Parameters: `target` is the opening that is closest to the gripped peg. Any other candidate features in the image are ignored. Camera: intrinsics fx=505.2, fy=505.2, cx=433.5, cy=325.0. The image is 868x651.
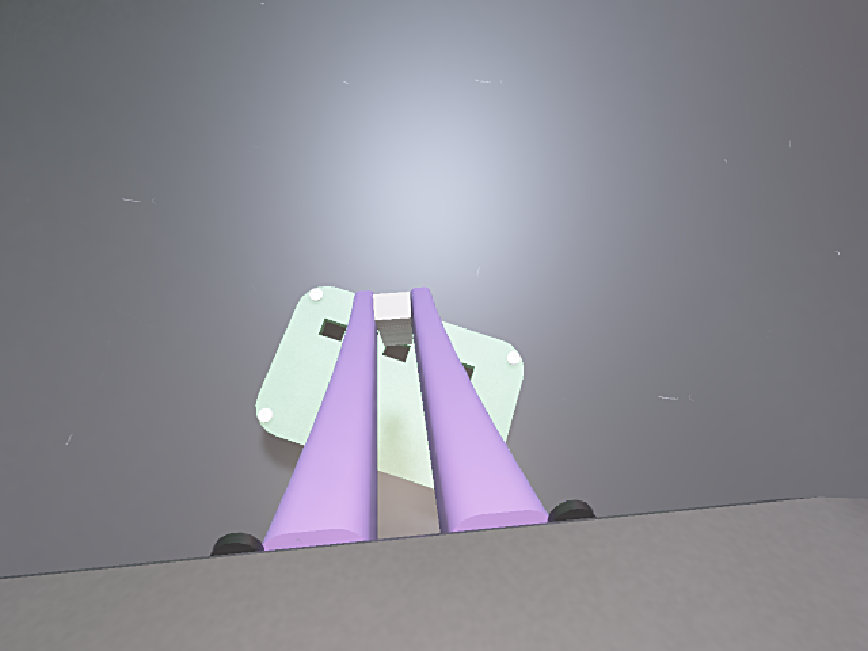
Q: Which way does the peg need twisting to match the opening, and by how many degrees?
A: Clockwise, 23°
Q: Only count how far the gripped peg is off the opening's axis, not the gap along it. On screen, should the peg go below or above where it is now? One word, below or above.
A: above
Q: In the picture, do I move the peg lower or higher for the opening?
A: Move it higher in the picture.
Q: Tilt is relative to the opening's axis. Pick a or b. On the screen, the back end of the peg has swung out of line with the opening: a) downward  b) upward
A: a
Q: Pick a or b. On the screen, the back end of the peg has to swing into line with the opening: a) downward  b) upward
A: b
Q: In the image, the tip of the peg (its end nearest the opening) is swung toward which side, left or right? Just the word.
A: right
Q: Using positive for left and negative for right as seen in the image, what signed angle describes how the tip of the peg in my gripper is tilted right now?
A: -2°
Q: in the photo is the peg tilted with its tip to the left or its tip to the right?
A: right
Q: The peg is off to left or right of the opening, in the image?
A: Right
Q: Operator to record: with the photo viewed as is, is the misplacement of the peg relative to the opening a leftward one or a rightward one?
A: Rightward
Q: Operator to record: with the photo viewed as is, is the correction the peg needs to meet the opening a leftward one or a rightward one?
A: Leftward
